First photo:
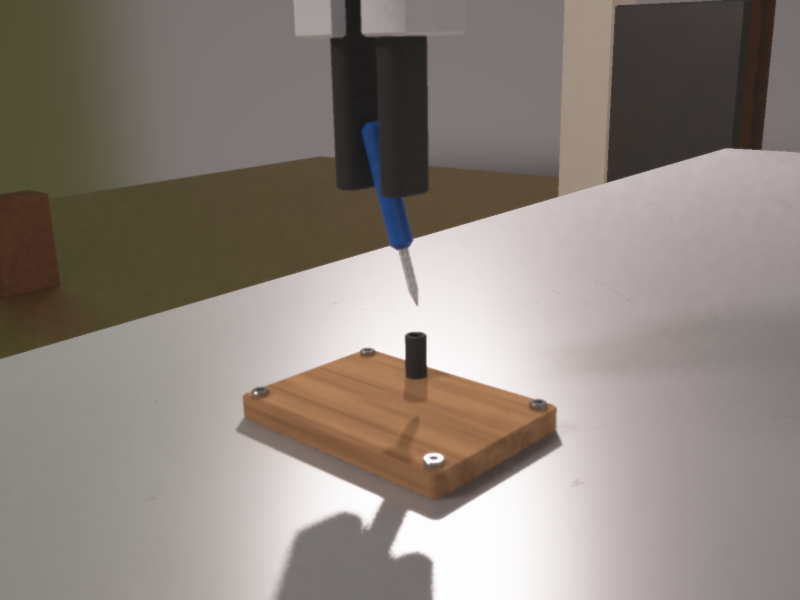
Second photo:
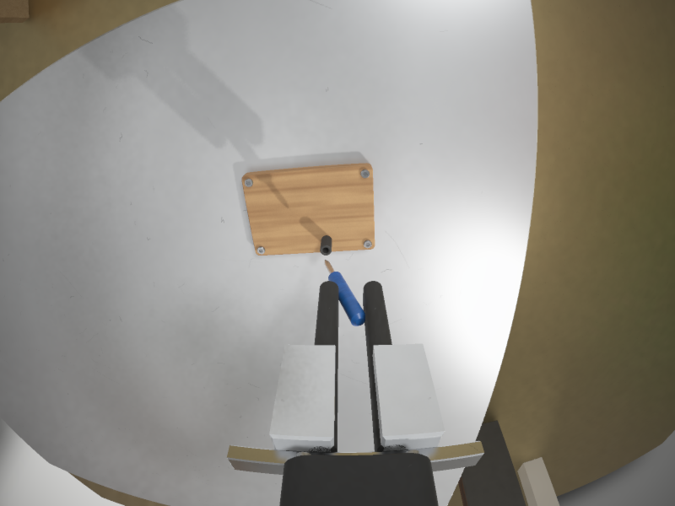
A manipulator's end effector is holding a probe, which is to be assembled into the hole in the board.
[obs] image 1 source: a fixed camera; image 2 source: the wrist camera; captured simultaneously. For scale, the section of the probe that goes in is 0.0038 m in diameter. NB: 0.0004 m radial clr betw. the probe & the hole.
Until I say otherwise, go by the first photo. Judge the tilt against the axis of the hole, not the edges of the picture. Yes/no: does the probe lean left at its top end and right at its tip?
yes
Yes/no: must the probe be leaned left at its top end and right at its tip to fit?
no
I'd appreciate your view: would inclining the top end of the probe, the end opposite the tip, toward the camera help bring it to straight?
Yes
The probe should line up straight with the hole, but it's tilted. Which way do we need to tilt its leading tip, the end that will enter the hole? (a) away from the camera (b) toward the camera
a
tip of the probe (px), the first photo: (417, 306)
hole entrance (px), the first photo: (415, 334)
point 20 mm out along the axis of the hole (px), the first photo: (414, 282)
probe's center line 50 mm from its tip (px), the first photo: (384, 172)
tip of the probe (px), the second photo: (324, 259)
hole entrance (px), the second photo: (325, 250)
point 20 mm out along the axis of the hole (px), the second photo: (324, 265)
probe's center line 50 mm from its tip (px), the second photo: (348, 301)
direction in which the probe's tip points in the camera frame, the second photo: [-0.30, -0.43, 0.85]
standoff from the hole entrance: 11 mm
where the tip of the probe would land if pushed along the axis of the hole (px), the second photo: (325, 252)
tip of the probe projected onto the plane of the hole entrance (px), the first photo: (417, 333)
